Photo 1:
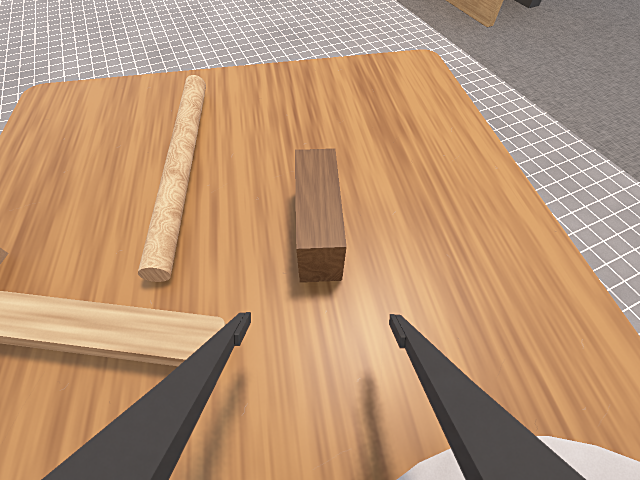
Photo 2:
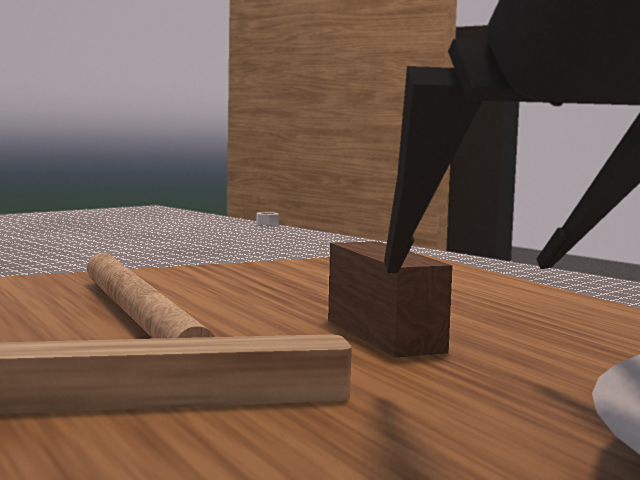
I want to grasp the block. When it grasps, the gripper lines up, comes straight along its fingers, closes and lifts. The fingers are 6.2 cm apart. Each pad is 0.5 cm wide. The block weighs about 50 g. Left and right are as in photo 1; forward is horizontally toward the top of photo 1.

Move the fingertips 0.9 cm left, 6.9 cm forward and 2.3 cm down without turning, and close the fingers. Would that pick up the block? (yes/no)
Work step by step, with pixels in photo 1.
Open fingertips: (255, 223) and (355, 224)
Their height above the table: 2.4 cm
Way in: clear.
The fingers overlap it by 2.5 cm from their tips.
Width at the pads: 2.8 cm
Once gripped, the pads press on it head-on.
Weight: about 50 g
Center of mass: (318, 213)
The pads can hold that.
Answer: yes

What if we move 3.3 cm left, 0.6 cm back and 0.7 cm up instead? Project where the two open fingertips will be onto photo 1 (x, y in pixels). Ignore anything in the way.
(167, 325) and (314, 327)

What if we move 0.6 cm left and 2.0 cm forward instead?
(243, 277) and (372, 279)
